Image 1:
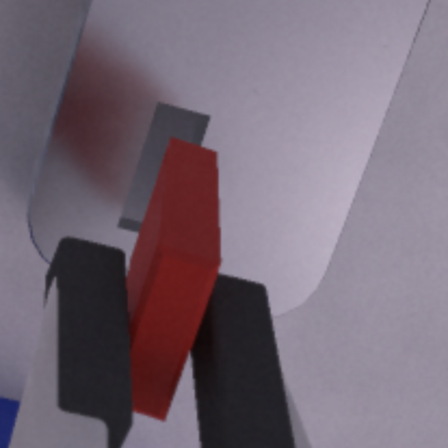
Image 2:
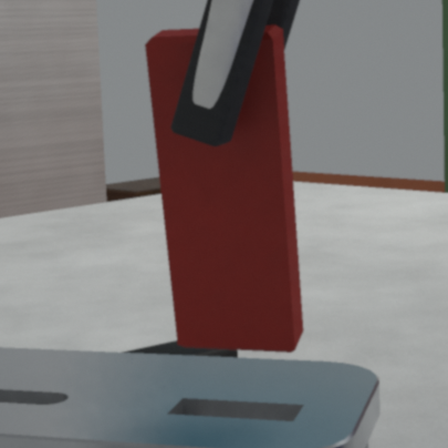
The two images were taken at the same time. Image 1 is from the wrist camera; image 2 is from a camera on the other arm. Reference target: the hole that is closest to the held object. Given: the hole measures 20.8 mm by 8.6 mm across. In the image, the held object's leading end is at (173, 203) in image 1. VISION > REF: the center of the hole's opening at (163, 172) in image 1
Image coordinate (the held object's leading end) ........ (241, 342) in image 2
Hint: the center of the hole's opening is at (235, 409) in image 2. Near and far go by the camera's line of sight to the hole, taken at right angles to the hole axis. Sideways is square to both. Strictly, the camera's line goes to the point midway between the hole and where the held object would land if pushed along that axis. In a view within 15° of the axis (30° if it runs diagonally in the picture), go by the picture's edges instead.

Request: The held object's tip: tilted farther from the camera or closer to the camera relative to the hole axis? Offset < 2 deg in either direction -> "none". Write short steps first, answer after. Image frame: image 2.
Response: If it were straight, the held object would be seen about 75° from end-on
It's seen about 64° from end-on
Its tail end leans 75 - 64 = 11° closer to the camera, so its tip points farther from the camera
So: farther
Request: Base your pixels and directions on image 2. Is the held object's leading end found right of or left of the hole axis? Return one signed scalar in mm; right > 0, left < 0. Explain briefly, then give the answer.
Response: Tip at (241, 342), hole at (235, 409)
Gap along the axis ≈ 11.2 mm
Pushed straight in, it lands at (243, 409)
Its miss has a component of 7.6 px right
Scale that way ≈ 6.15 px/mm
Offset = 7.6 / 6.15 = 1.2 mm
So: +1.2
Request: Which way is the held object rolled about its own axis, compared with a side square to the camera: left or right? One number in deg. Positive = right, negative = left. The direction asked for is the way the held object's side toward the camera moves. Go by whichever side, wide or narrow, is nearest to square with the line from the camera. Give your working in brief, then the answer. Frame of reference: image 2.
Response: Across its tip, its midline runs from (189, 340) to (294, 345)
Square to the camera, that would run from (187, 347) to (295, 338)
So it's rolled about 16° left
So: -16
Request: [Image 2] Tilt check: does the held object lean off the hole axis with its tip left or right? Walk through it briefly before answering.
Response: Tip at (241, 342)
30 mm back along its center line: (225, 165)
If it were straight, that would be at (234, 156)
The difference has a component of 9.2 px left
At about 6.45 px/mm, that's 9.2 / 6.45 = 1.4 mm
Its tail end leans asin(1.4 / 30) = 3° that way, so its tip points right
So: right
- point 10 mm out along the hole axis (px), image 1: (175, 193)
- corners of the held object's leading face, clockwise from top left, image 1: (174, 142), (209, 153), (172, 263), (138, 252)
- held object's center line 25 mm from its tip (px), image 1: (168, 259)
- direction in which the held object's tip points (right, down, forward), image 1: [0.10, -0.26, 0.96]
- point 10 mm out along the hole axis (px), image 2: (233, 349)
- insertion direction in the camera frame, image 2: [0.04, 0.99, 0.13]
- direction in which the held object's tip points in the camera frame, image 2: [0.10, 0.94, 0.32]
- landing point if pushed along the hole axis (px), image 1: (160, 180)
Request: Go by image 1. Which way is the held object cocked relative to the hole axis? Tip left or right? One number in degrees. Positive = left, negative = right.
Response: -9
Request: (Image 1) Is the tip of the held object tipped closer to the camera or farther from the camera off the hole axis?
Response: farther
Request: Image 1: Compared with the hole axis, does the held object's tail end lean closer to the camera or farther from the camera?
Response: closer
